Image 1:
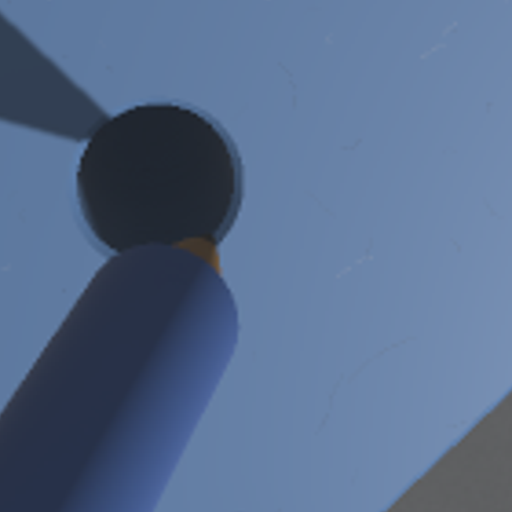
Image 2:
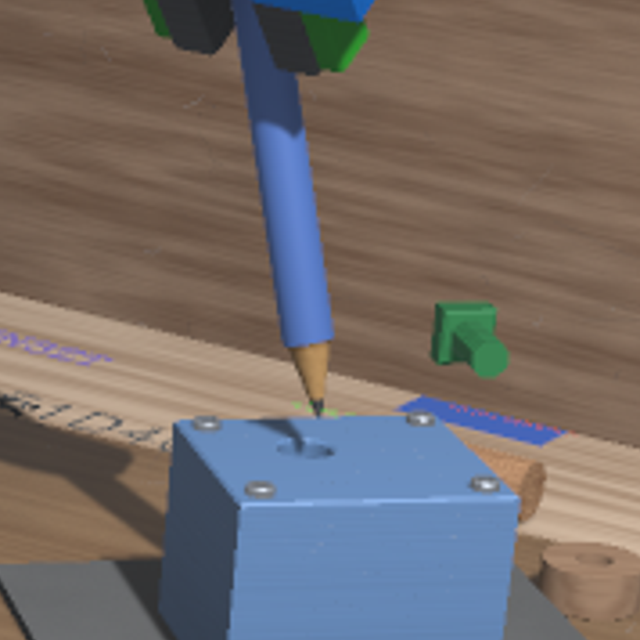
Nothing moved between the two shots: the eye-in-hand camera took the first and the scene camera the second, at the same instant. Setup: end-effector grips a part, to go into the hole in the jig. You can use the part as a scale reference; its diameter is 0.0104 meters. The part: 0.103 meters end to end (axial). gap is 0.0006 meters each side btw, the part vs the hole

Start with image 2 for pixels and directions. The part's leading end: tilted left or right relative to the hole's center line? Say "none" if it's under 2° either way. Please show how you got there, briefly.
Leading end at [319, 417]
50 mm back along its center line: [282, 166]
If it were straight, that would be at [344, 169]
The difference has a component of 61.6 px left
At about 5.16 px/mm, that's 61.6 / 5.16 = 11.9 mm
Its rear end leans asin(11.9 / 50) = 14° that way, so its leading end points right
Answer: Right
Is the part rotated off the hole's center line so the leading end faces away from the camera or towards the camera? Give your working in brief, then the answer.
If it were straight, the part would be seen about 72° from end-on
It's seen about 79° from end-on
Its rear end leans 79 - 72 = 7° away from the camera, so its leading end points towards the camera
Answer: Towards
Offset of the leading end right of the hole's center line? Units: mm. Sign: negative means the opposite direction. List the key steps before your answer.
Leading end at [319, 417], hole at [305, 447]
Gap along the axis ≈ 7.5 mm
Pushed straight in, it lands at [315, 453]
Its miss has a component of 11.0 px right
Scale that way ≈ 4.99 px/mm
Offset = 11.0 / 4.99 = 2.2 mm
Answer: 2.2
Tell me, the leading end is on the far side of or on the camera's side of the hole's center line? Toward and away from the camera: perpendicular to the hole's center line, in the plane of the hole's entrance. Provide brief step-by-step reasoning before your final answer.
Image 2: leading end at [319, 417], hole at [305, 447]
Image 1: leading end at [208, 240], hole at [156, 186]
Let g be the gap along the axis, d the offset away from image 2's camera, and s the offset to the right in image 2
s ≈ 2.2 mm
In image 2 it looks 6.2 mm out along the axis: 0.95 g + 0.32 d = 6.2
In image 1 it looks 4.2 mm out along the axis: 0.31 g - 0.9 d - 0.32 s = 4.2
Solving: g = 7.5 mm, d = -2.9 mm
Answer: Camera's side
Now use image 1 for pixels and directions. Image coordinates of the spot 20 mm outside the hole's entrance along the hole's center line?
[171, 283]
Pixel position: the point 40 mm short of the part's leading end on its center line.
[66, 479]
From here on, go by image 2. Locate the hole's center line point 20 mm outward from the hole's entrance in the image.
[314, 351]
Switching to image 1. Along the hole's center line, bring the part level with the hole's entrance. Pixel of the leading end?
[201, 205]
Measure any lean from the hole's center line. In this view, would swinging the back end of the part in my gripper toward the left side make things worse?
Yes
